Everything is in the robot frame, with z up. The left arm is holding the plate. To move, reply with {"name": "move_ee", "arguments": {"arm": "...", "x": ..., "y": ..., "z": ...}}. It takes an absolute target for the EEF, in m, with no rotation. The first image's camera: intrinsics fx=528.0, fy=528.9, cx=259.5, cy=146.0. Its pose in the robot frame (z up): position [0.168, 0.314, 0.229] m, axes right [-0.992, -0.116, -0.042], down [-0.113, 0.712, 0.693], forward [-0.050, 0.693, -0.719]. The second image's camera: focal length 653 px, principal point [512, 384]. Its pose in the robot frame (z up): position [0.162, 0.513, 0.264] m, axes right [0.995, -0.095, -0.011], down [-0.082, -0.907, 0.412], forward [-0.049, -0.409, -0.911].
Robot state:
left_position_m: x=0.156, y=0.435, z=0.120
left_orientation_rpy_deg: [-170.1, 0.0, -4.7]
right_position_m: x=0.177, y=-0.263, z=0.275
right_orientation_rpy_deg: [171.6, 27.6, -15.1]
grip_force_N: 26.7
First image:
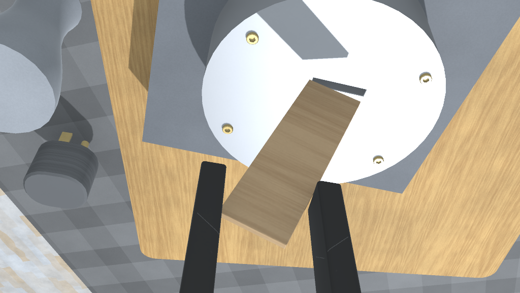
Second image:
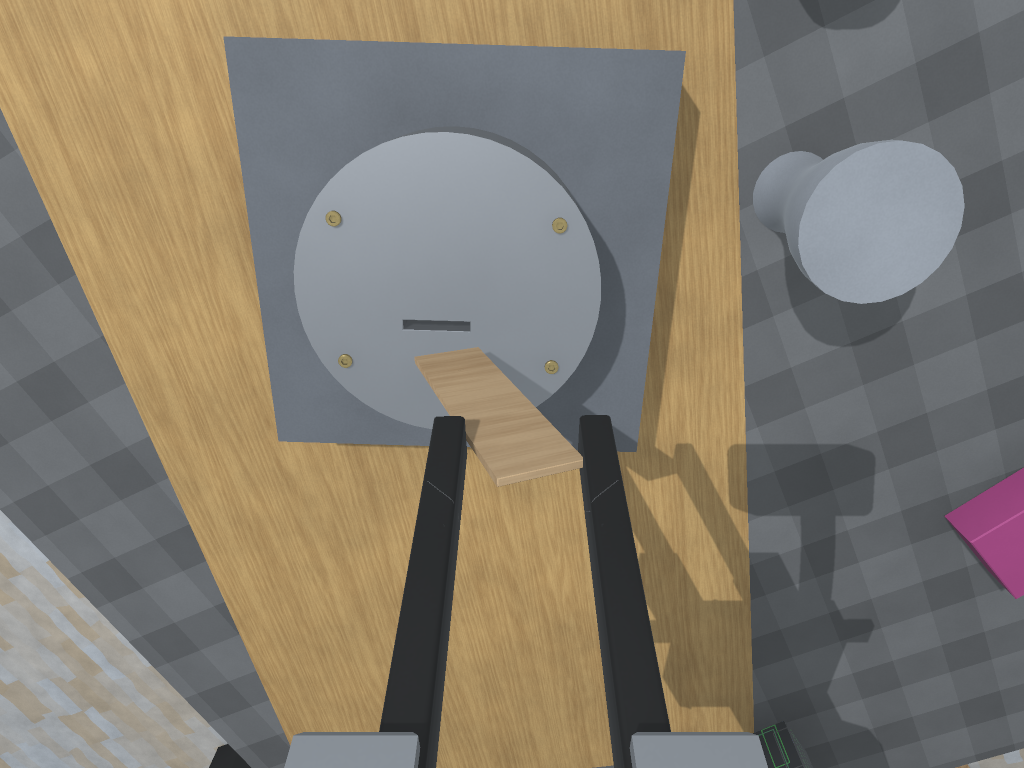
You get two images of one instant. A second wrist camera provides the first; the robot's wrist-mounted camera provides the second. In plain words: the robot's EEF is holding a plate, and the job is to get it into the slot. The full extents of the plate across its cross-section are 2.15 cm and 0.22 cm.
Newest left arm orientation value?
[-170.1, 0.0, -4.7]
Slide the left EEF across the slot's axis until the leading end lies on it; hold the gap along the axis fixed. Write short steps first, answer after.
Now at x=0.156, y=0.435, z=0.120
Move by x=-0.004, y=0.006, z=0.000
x: 0.156 - 0.004 = 0.152
y: 0.435 + 0.006 = 0.441
z: 0.120 + 0.000 = 0.120
Answer: {"name": "move_ee", "arguments": {"arm": "left", "x": 0.152, "y": 0.441, "z": 0.120}}
